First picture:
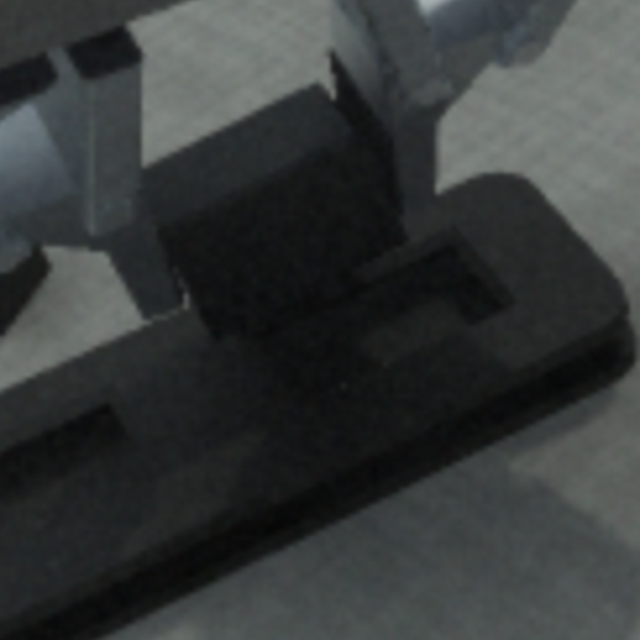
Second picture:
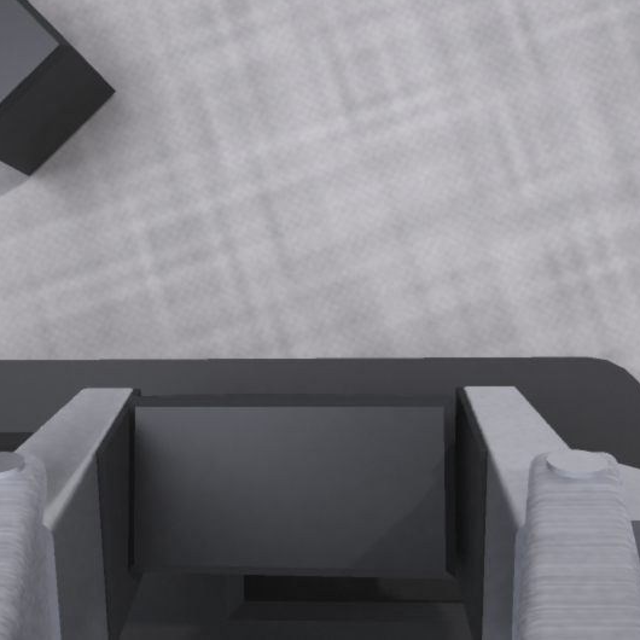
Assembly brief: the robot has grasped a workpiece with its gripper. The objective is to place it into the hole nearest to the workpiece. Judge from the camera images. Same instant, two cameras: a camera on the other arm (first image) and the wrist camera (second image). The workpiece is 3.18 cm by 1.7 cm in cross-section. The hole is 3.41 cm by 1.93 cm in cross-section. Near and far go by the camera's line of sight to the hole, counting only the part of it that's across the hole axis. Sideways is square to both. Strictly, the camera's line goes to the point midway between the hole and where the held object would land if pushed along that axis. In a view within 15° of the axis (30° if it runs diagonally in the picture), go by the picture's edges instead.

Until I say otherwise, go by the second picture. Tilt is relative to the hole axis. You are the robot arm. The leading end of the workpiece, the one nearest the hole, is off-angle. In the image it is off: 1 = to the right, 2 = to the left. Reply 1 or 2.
1

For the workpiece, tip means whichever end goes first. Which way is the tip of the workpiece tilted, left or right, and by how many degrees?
Right, 4 degrees

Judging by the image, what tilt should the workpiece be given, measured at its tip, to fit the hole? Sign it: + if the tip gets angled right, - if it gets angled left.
-4°

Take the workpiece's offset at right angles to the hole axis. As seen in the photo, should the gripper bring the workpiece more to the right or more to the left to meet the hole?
It should bring it more to the right.

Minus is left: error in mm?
-7.2 mm

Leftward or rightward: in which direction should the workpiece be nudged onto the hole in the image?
Rightward

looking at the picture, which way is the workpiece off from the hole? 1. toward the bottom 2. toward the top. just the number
2

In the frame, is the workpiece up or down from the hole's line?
It's up from the line in the frame.
